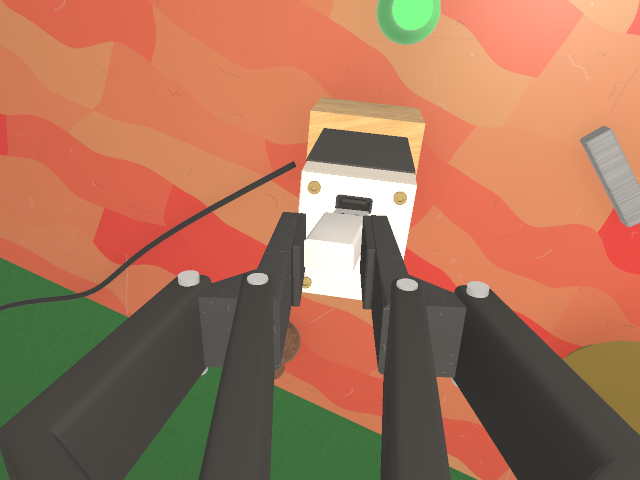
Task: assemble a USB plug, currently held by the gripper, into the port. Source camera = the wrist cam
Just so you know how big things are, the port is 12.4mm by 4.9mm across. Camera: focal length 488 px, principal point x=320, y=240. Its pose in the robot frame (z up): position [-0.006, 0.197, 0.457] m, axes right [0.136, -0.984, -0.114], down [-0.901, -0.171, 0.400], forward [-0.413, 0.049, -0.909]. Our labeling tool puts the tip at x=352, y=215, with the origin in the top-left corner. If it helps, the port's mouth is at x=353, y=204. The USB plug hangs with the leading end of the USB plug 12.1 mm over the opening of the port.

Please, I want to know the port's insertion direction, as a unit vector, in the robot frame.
[0.00, 0.00, -1.00]

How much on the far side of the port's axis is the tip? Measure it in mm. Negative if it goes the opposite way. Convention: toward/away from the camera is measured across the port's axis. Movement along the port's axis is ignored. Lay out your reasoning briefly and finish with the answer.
Tip at x=352, y=215, port at x=353, y=204
Gap along the axis ≈ 12.1 mm
Pushed straight in, it lands at x=353, y=204
Its miss has a component of 0.0 px to the near side
Scale that way ≈ 2.45 px/mm
Offset = 0.0 / 2.45 = 0.0 mm
=> 0.0

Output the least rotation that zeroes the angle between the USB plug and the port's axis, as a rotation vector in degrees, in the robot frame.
[8, 0, 0]

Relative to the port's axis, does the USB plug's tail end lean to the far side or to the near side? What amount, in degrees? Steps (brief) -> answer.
Tip at x=352, y=215
30 mm back along its center line: x=333, y=247
If it were straight, that would be at x=346, y=250
The difference has a component of 0.2 px to the near side
At about 2.94 px/mm, that's 0.2 / 2.94 = 0.1 mm
Its tail end leans asin(0.1 / 30) = 0° that way
=> 0°

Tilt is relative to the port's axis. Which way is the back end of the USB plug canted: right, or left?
It's canted left.

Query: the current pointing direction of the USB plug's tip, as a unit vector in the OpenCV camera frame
[0.25, -0.37, 0.89]

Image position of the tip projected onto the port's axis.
x=352, y=215
